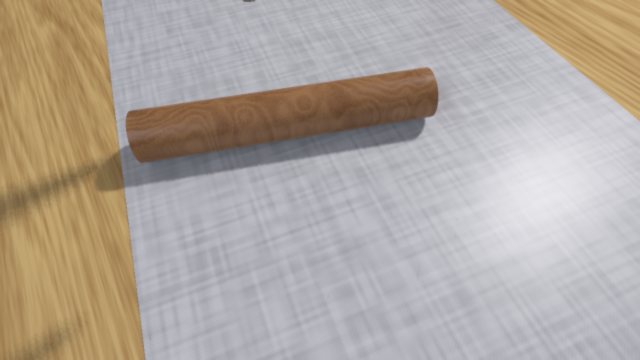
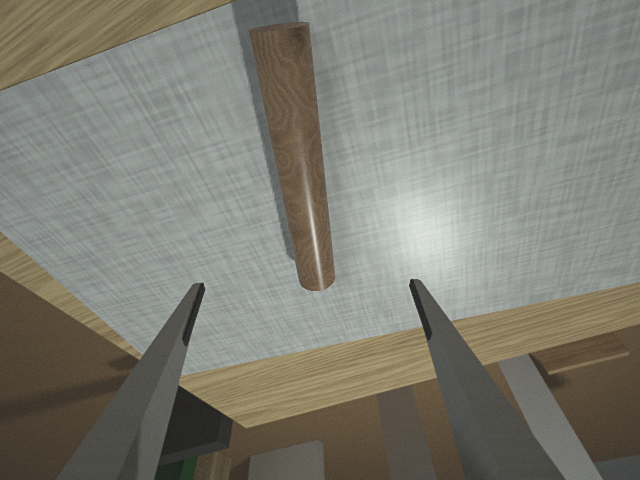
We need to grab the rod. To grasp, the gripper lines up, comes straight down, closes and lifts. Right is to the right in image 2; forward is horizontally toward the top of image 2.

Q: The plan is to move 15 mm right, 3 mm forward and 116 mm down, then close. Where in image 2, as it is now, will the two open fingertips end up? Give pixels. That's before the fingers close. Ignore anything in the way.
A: (259, 170) and (391, 169)

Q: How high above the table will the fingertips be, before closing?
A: 13 mm

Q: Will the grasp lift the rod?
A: Yes

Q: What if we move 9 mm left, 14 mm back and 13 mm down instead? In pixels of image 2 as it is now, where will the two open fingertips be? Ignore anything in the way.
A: (198, 286) and (382, 283)

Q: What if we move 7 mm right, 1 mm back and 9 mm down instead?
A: (222, 274) and (417, 270)

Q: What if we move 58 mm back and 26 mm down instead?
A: (233, 318) and (385, 315)

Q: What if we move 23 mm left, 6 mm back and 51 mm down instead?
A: (187, 232) and (350, 230)
